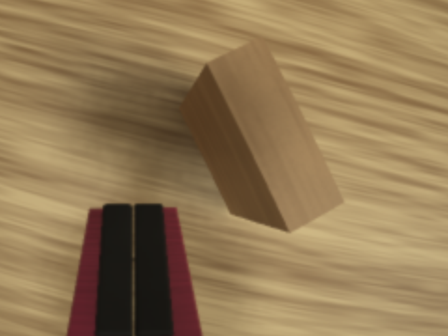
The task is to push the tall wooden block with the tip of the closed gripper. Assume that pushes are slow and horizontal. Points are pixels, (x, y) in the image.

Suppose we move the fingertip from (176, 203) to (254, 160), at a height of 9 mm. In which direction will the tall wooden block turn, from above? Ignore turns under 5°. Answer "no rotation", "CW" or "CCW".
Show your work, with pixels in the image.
In the image, it goes mostly right.
The center of mass is at (243, 145). Projected to the push's height, it's at (225, 151).
The push's line passes below the center of mass.
Pushing right, below the center of mass, turns it counterclockwise.
Answer: CCW
